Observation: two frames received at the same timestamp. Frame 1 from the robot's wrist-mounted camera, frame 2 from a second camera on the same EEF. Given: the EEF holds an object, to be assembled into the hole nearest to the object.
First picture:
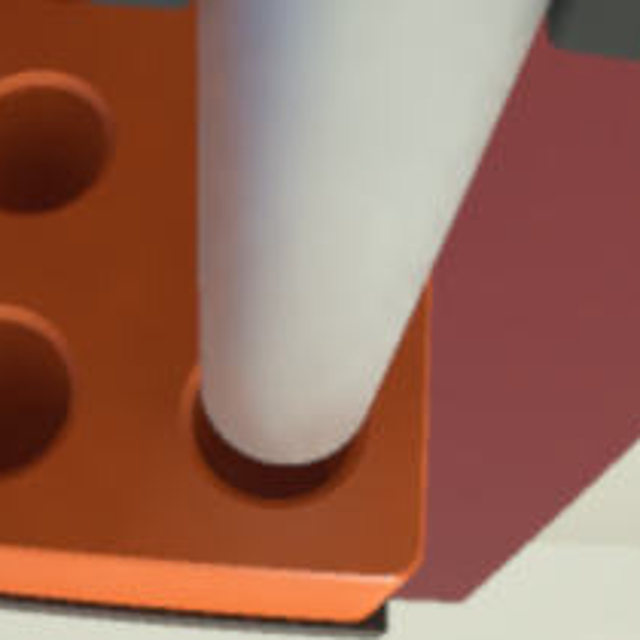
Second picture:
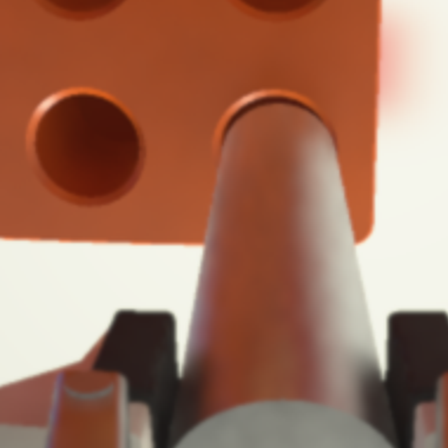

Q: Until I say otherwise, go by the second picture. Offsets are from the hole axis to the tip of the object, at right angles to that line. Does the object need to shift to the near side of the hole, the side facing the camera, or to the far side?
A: far

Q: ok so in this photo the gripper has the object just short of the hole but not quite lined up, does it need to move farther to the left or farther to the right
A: farther to the left
